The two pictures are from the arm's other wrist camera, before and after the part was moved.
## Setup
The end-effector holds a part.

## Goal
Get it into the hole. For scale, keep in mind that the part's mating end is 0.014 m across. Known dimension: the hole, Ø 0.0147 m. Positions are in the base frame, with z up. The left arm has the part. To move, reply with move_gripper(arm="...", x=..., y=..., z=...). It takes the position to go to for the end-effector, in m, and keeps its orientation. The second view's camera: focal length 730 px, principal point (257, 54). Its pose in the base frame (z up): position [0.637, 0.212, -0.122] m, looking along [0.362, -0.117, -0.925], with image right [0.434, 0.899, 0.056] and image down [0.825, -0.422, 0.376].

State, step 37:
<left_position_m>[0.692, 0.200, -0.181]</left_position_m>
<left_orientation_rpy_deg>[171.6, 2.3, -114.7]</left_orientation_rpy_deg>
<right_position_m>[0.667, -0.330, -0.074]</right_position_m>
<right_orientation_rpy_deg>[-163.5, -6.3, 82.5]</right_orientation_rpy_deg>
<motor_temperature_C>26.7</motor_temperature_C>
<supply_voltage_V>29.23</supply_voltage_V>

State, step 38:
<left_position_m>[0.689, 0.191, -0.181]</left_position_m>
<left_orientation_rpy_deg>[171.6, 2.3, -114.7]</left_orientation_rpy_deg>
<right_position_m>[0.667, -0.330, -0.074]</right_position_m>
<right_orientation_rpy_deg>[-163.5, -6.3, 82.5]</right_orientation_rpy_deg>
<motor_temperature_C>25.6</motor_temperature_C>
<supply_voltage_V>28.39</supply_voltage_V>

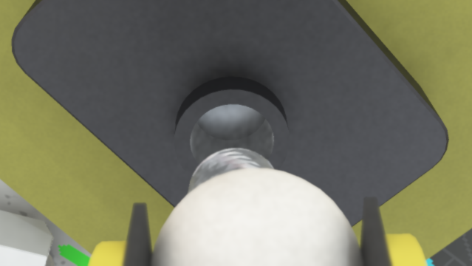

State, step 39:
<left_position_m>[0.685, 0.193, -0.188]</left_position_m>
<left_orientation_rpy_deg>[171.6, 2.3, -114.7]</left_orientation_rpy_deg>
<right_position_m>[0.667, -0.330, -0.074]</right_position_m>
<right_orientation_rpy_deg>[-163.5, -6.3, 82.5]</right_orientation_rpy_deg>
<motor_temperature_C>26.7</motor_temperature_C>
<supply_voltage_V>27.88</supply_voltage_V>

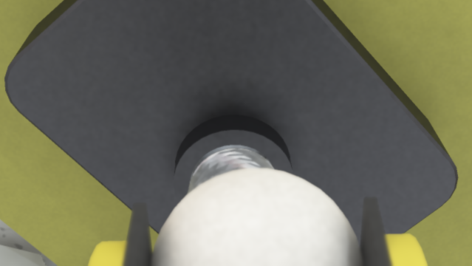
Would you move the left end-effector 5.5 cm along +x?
move_gripper(arm="left", x=0.740, y=0.193, z=-0.188)
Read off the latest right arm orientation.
[-163.5, -6.3, 82.5]
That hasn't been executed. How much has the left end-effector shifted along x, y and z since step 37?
[-0.007, -0.007, -0.007]
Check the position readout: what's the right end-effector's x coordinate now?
0.667 m
